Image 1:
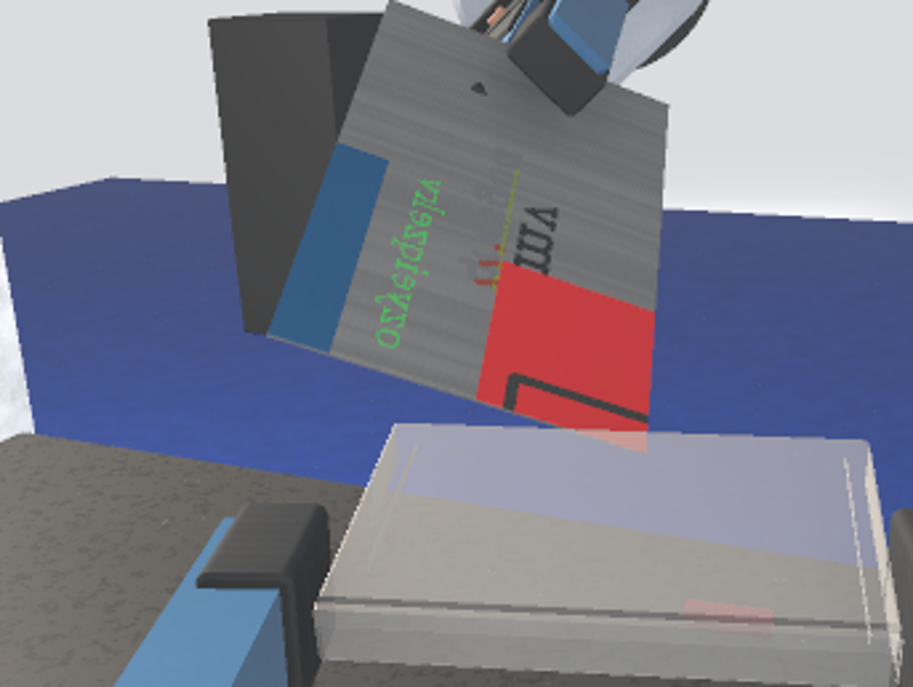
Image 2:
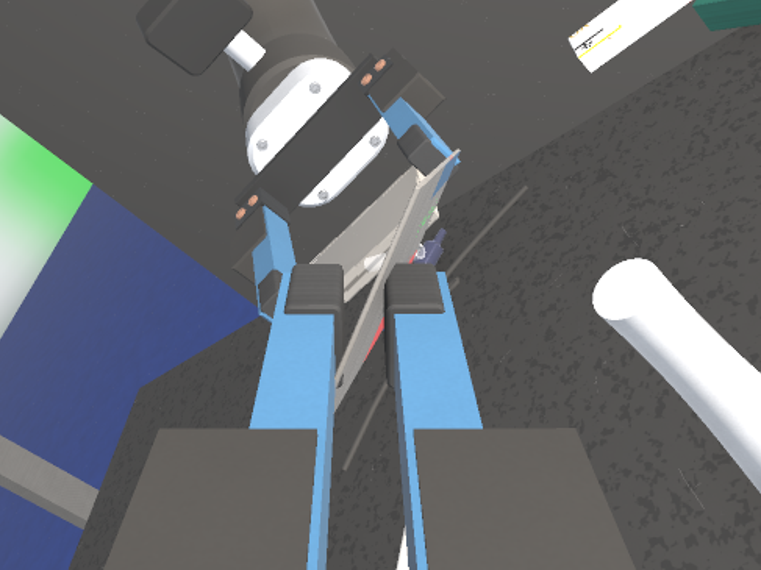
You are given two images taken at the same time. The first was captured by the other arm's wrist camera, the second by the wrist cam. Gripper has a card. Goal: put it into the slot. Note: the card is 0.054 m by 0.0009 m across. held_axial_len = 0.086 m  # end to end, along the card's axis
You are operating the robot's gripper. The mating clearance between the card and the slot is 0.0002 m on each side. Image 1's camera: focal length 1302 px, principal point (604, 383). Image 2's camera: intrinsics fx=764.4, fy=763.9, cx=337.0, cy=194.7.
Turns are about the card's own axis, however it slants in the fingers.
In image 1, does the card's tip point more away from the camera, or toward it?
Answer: toward

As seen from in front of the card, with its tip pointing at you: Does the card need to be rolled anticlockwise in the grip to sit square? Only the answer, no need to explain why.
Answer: no
